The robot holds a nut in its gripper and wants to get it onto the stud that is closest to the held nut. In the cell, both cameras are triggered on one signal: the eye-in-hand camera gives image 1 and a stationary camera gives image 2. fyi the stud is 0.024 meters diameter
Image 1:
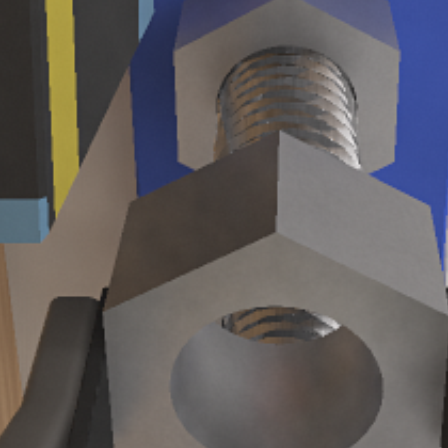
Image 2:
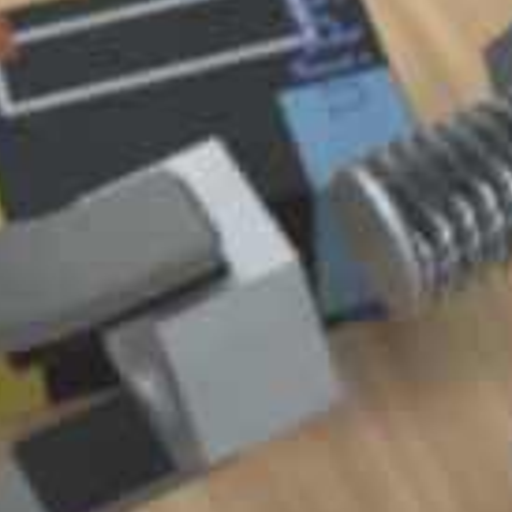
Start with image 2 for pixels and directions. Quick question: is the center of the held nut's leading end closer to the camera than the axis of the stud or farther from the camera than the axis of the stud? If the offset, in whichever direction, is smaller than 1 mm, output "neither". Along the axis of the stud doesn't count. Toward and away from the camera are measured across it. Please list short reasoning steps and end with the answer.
Image 2: leading end at [265, 278], stud at [372, 243]
Image 1: leading end at [279, 272], stud at [288, 219]
Let g be the gap along the axis, d the offset away from image 2's camera, and s the offset downward in image 2
s ≈ -1.8 mm
In image 2 it looks 15.3 mm out along the axis: 0.96 g + 0.29 d = 15.3
In image 1 it looks -1.3 mm across the axis (right is positive): -0.84 d - 0.54 s = -1.3
Solving: g = 15.1 mm, d = 2.7 mm
Answer: Farther
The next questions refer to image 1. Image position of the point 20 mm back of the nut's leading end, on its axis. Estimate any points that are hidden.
[276, 388]
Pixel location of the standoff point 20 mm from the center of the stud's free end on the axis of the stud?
[289, 315]
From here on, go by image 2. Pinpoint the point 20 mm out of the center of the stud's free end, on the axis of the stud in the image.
[244, 303]
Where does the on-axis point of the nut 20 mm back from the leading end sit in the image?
[135, 341]
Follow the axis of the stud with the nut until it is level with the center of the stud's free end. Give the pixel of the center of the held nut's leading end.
[361, 233]
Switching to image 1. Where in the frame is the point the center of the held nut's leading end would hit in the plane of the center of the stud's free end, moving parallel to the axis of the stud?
[279, 202]
